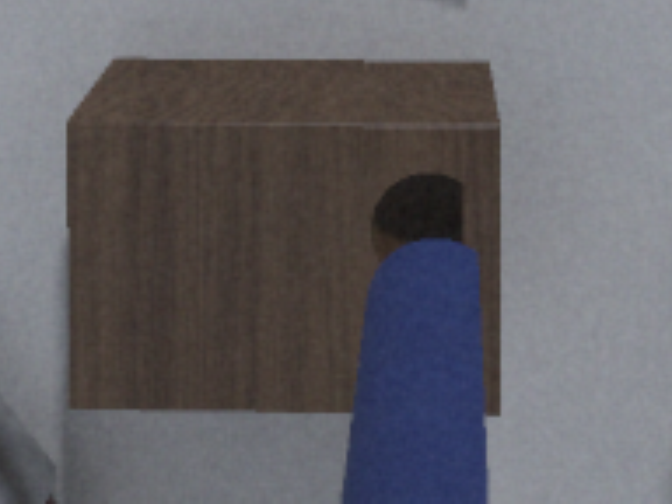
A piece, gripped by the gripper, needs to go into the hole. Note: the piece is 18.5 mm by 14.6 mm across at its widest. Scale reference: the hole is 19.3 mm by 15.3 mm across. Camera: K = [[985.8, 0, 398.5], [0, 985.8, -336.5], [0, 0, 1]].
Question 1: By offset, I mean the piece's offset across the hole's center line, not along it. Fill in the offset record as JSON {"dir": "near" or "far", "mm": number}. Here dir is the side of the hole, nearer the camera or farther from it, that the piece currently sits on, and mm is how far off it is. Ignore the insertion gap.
{"dir": "near", "mm": 9.5}
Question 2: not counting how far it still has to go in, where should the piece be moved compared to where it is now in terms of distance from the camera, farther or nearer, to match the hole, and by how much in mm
farther, 9.5 mm
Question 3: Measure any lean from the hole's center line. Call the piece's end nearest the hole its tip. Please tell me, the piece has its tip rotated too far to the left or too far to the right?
Too far to the right.
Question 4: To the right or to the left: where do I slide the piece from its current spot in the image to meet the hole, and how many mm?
To the left, 0.9 mm
